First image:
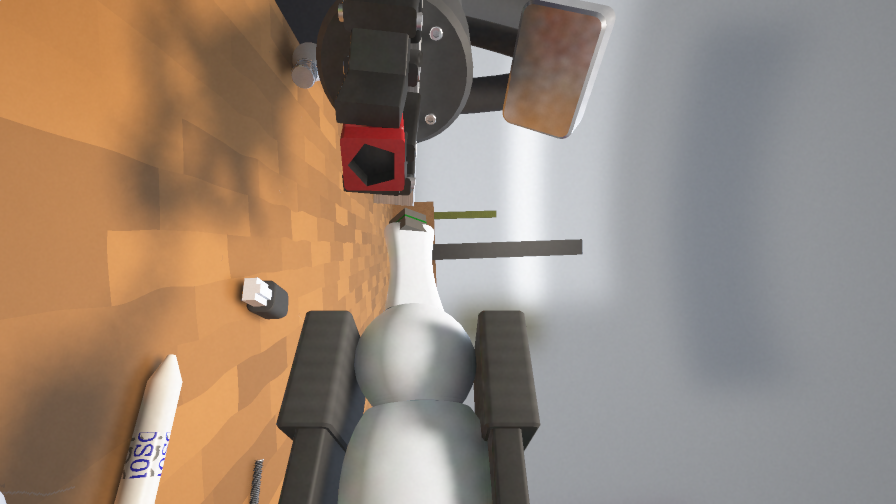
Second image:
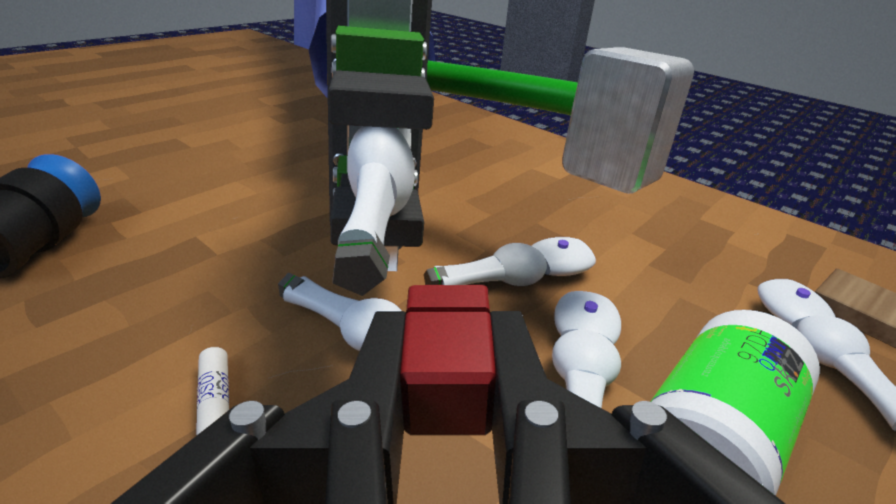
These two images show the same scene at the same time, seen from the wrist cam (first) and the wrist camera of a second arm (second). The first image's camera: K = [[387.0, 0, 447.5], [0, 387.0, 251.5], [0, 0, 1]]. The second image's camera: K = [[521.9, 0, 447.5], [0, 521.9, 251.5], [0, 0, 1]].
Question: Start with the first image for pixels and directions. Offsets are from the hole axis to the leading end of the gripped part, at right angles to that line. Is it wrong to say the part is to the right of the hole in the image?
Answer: No

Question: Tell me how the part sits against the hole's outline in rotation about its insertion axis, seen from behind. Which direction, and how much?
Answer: Clockwise, 6 degrees

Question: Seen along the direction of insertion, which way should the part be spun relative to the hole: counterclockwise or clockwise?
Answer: It should be spun counterclockwise.

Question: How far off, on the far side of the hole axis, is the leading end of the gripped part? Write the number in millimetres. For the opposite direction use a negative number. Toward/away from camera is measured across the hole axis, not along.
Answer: +18.4

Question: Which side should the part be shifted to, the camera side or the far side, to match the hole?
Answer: The camera side, 18.4 mm.

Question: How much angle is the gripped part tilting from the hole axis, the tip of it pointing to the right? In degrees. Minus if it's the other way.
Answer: 0
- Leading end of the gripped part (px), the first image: (408, 222)
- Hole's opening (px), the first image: (373, 166)
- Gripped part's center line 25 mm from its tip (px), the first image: (412, 282)
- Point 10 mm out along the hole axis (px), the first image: (372, 186)
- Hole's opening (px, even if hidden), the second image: (448, 316)
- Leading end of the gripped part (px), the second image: (357, 274)
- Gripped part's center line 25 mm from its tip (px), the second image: (371, 211)
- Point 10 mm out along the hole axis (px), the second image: (448, 285)
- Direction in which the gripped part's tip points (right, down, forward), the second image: [0.00, 0.58, -0.82]
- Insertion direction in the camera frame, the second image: [0.00, 0.58, -0.81]
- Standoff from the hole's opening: 1.5 mm
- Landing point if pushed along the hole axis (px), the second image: (356, 279)
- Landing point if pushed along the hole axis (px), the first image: (408, 219)

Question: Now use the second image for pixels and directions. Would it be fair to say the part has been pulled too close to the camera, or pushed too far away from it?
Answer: pulled
